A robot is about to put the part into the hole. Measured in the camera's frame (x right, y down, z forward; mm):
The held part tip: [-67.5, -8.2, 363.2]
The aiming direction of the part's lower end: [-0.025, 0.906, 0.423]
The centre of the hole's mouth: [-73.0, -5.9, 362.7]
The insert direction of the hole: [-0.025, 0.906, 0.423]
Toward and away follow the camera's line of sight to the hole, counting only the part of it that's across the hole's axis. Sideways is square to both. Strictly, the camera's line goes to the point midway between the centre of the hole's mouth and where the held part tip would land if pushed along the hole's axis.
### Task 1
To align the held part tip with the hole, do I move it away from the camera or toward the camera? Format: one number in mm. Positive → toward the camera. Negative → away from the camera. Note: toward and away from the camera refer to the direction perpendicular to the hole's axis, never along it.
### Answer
+0.3
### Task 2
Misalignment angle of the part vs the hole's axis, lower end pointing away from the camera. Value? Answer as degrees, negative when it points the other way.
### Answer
0
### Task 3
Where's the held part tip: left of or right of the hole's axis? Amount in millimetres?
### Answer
5.6 mm right
